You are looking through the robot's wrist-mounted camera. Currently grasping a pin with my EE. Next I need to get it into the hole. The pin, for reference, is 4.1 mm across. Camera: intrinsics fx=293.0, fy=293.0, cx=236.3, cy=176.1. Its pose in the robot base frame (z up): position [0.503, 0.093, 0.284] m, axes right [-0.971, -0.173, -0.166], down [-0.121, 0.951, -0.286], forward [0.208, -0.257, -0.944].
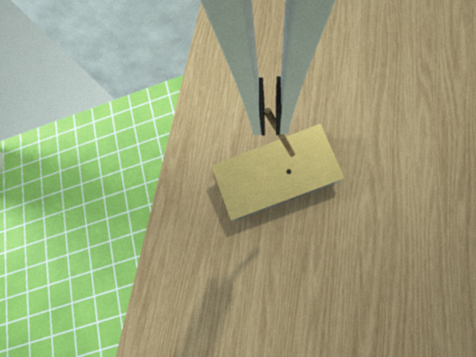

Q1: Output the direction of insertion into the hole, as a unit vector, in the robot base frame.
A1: [0.07, -0.13, -0.99]
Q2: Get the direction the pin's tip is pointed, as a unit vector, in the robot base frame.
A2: [-0.24, 0.02, -0.97]
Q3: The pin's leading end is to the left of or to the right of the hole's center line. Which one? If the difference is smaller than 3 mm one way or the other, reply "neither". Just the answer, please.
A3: neither
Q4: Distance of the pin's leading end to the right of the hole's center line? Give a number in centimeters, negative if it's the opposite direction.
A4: -0.1
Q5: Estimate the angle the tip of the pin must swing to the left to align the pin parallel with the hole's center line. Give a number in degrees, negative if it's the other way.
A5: +16
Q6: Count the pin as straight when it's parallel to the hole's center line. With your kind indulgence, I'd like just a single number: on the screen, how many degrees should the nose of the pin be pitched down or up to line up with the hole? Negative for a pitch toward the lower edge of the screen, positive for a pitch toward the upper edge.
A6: +11°
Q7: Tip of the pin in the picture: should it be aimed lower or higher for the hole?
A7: higher
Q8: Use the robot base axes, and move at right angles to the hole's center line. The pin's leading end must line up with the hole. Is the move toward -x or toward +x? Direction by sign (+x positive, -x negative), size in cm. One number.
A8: -0.1
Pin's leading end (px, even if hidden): (292, 154)
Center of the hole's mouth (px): (288, 171)
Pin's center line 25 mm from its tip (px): (283, 138)
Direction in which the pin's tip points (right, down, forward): [0.39, 0.33, 0.86]
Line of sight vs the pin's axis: 27°
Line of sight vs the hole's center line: 10°
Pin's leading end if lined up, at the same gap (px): (294, 156)
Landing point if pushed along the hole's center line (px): (287, 170)
